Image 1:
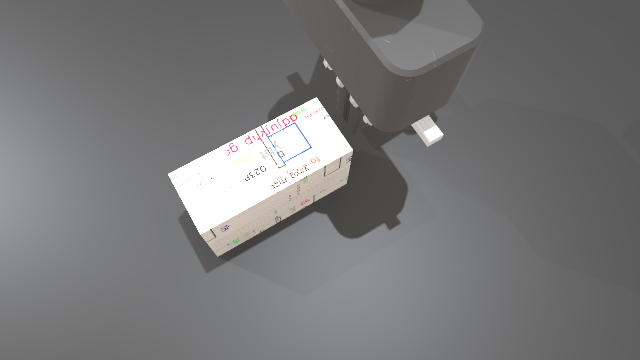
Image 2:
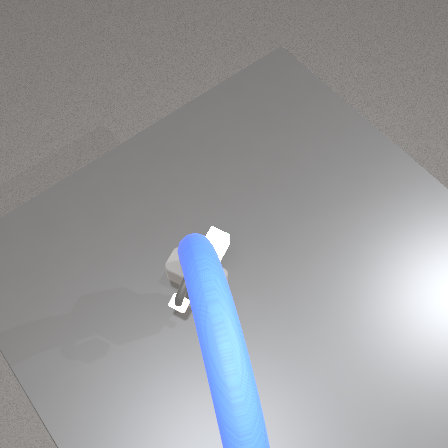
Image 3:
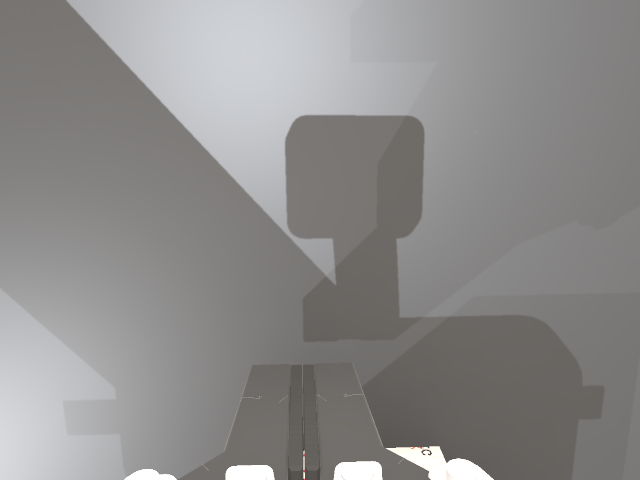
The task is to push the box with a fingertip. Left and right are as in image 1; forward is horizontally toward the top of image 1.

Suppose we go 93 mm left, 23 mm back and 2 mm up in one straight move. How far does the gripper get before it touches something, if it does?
About 18 mm
